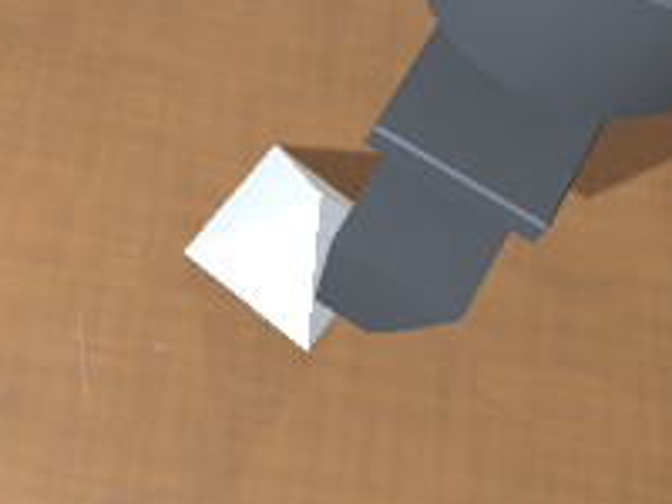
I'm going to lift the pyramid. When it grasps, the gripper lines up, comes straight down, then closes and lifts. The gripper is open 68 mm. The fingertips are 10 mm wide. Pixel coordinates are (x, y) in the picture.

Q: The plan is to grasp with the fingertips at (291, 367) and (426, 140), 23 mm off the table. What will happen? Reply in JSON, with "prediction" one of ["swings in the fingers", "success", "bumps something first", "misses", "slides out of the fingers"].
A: {"prediction": "misses"}
